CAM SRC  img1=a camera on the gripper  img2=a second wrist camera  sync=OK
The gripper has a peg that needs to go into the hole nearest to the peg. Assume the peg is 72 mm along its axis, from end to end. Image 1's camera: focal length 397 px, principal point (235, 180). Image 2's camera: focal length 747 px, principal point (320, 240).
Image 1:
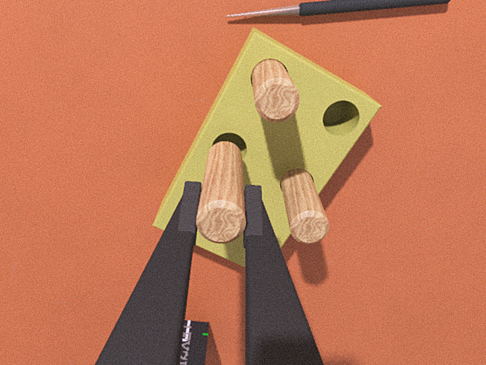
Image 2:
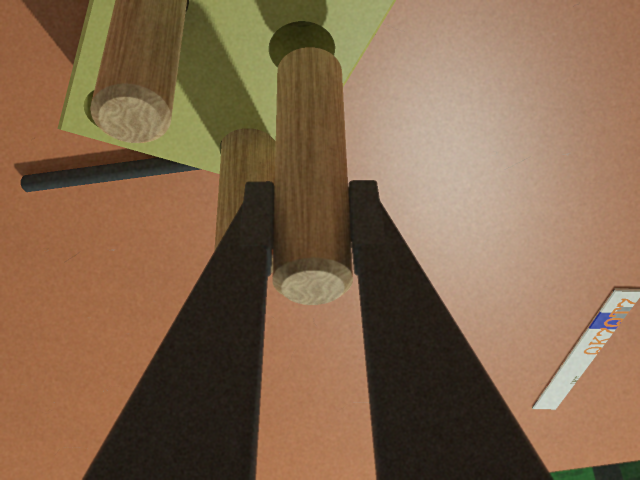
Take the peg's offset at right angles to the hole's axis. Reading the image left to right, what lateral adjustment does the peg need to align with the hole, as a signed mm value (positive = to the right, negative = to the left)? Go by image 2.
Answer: -2.0 mm
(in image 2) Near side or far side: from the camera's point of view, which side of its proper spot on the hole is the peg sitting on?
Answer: Near side
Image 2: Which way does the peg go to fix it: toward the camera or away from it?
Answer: Away from the camera, 0.6 mm.
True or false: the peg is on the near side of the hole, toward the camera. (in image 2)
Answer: True
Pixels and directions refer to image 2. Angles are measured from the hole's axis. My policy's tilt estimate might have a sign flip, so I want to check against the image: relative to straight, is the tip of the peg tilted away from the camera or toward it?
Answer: The tip is tilted toward the camera.
